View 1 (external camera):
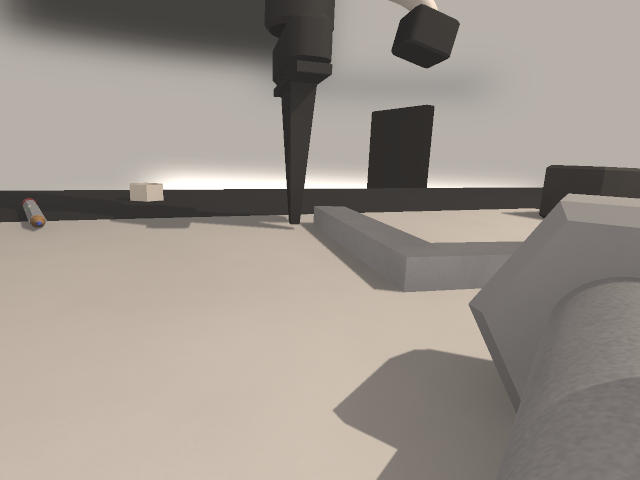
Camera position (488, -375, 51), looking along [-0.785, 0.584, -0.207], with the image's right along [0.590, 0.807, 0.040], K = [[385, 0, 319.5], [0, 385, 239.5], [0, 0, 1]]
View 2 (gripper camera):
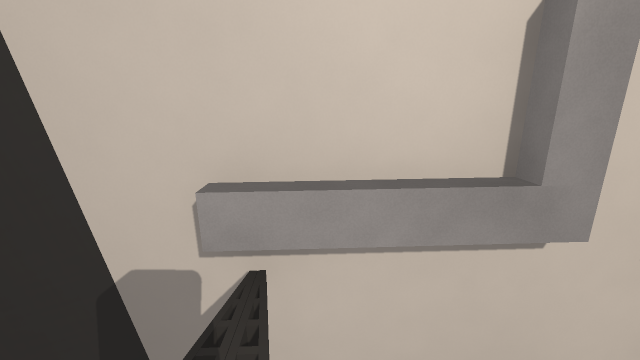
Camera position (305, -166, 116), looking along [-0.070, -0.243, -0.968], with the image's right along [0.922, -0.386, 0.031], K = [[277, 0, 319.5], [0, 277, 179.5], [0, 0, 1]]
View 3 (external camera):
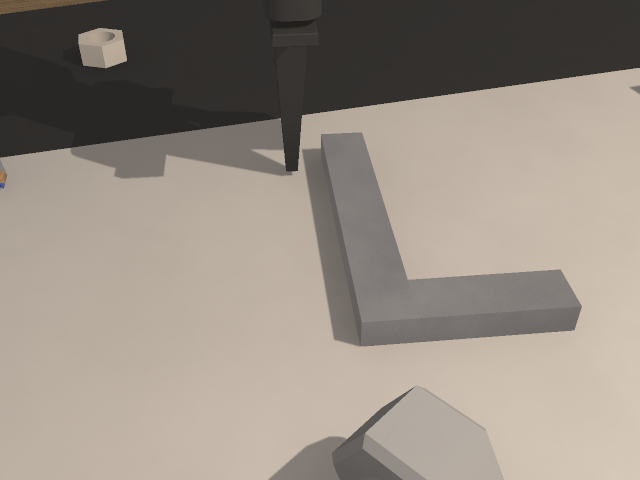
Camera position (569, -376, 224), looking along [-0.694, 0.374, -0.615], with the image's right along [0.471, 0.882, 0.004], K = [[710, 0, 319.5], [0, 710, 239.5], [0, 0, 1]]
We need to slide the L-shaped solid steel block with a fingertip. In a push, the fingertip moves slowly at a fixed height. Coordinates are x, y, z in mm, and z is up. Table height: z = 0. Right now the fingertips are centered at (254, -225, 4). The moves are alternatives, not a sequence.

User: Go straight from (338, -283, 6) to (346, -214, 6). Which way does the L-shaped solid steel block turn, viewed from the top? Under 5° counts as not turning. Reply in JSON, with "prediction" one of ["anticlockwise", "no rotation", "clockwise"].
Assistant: {"prediction": "no rotation"}

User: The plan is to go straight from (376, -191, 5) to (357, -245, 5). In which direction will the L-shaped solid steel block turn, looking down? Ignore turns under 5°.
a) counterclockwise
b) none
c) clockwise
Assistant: c

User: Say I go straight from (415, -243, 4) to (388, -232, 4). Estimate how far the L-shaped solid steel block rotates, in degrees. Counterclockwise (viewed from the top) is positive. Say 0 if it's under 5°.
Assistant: 0
